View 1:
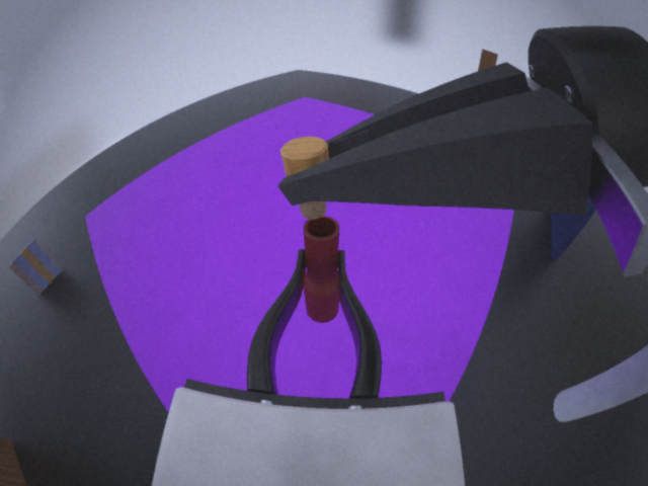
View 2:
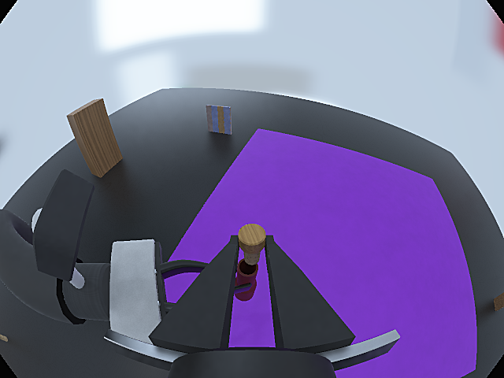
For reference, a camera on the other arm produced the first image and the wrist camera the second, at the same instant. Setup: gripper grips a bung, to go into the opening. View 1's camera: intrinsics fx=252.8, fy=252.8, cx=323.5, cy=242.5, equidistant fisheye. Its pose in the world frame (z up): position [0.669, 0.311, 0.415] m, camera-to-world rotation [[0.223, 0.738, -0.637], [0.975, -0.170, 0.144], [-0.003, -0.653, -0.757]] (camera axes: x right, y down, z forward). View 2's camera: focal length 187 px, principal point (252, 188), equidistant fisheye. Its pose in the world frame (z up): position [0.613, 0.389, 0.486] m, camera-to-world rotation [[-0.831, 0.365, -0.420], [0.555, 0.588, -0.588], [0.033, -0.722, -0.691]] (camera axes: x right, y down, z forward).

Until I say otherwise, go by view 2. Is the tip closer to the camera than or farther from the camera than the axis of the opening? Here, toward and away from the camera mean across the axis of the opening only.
Farther
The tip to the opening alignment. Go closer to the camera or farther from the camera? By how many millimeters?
Closer, 6.3 mm
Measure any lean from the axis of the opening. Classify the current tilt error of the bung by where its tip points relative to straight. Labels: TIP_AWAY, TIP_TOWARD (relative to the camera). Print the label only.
TIP_TOWARD
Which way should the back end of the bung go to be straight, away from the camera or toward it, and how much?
Toward the camera, 3 degrees.
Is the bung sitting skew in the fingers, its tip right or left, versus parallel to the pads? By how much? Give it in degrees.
0°
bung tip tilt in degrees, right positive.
5
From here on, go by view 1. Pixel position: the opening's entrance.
(321, 226)
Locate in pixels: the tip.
(313, 210)
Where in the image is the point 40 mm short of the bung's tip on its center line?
(303, 145)
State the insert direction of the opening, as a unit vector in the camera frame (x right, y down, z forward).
[0.00, 0.69, 0.73]
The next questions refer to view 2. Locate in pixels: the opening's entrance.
(247, 266)
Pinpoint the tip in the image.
(251, 258)
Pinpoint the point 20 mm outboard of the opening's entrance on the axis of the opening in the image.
(249, 258)
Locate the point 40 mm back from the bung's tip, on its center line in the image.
(251, 233)
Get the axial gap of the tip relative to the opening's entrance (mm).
7.7 mm
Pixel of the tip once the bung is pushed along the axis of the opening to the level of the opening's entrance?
(251, 261)
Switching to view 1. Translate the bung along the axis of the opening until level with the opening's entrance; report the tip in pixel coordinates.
(314, 220)
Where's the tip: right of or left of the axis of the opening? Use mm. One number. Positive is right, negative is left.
-4.1
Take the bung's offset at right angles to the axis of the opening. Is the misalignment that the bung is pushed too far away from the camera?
Yes
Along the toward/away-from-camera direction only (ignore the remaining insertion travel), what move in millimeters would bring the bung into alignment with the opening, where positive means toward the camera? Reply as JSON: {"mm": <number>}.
{"mm": 5.4}
